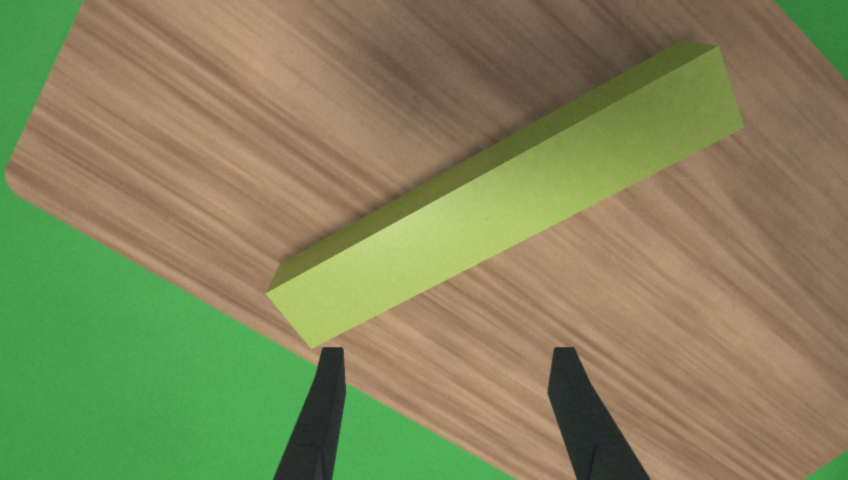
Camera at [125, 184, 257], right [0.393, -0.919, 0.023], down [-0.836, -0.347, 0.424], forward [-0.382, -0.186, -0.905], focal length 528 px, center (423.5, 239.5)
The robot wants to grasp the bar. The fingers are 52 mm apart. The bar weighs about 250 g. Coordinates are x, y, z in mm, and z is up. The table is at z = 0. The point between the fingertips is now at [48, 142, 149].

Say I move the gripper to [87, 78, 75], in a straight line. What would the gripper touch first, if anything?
Nothing

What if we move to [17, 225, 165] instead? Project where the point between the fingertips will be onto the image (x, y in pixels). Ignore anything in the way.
[53, 407]

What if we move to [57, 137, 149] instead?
[479, 349]

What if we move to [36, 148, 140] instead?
[409, 374]

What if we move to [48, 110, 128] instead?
[539, 355]
